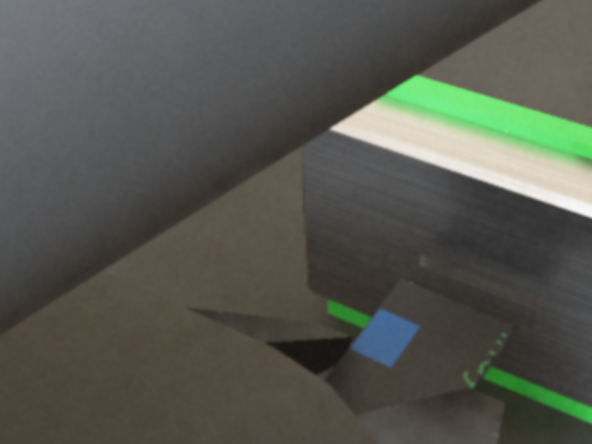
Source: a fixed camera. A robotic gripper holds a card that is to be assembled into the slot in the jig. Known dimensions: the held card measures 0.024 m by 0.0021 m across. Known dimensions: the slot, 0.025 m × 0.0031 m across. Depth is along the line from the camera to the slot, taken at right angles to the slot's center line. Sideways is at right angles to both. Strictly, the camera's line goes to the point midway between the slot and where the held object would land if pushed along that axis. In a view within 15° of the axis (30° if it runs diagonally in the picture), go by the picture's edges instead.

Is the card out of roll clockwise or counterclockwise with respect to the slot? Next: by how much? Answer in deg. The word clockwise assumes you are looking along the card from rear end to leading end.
0°

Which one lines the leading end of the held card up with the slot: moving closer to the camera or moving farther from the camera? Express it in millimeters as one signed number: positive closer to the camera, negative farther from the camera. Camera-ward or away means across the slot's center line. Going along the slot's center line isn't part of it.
1

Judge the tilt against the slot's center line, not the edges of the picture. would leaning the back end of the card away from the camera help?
no

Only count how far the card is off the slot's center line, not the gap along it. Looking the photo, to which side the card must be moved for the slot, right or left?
Right

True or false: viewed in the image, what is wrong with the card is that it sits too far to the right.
False

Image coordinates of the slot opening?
(477, 281)

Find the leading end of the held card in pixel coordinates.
(456, 304)

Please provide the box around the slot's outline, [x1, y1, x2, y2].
[420, 254, 537, 310]

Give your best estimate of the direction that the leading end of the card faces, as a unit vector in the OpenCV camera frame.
[0.55, -0.61, 0.57]

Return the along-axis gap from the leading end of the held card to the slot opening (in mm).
7 mm

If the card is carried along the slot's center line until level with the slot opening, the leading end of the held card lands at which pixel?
(472, 281)

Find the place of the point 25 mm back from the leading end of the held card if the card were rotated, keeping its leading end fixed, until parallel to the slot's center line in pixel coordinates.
(394, 390)
